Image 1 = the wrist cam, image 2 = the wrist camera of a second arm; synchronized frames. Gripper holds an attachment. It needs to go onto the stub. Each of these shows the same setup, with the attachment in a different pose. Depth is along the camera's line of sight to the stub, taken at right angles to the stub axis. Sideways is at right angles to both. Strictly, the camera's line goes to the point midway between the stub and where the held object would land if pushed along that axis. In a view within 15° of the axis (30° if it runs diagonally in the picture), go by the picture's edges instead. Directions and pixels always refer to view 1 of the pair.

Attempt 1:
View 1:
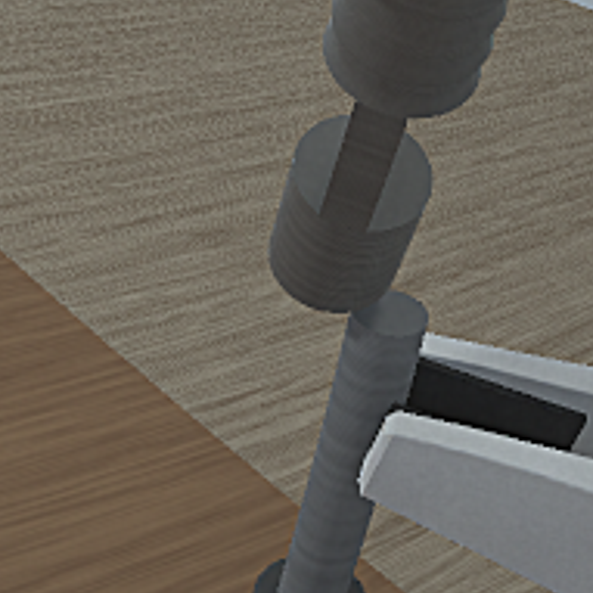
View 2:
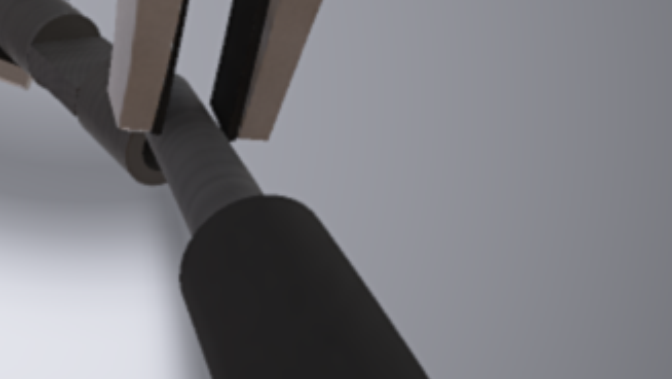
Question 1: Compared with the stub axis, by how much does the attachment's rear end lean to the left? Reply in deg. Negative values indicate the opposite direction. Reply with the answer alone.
-5
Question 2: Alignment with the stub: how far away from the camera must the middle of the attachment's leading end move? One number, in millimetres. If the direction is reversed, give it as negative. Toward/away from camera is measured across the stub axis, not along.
-3.1
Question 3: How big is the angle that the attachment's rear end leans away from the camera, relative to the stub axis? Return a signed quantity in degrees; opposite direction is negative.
-23

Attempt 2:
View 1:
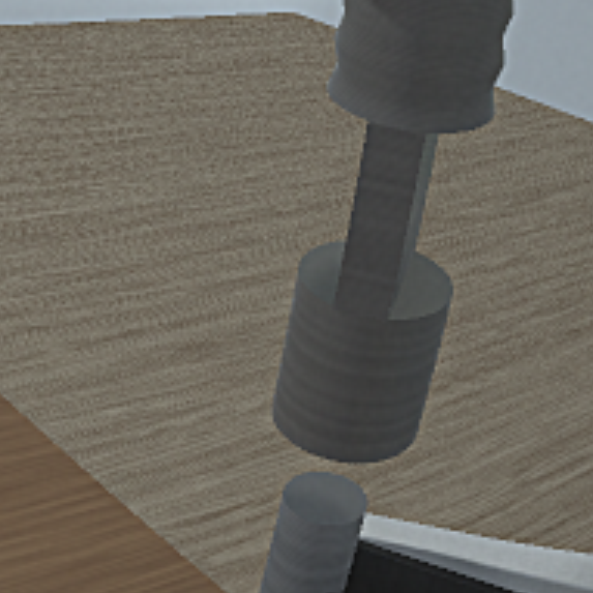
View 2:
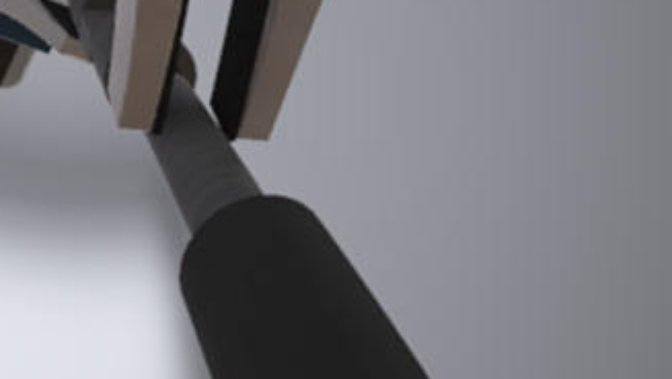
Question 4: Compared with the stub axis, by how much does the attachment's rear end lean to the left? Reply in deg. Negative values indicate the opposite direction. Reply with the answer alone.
0
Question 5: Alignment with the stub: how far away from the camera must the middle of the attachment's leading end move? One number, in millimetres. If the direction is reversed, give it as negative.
0.0
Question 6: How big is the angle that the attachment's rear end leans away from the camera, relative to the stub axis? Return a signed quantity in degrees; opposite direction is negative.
0
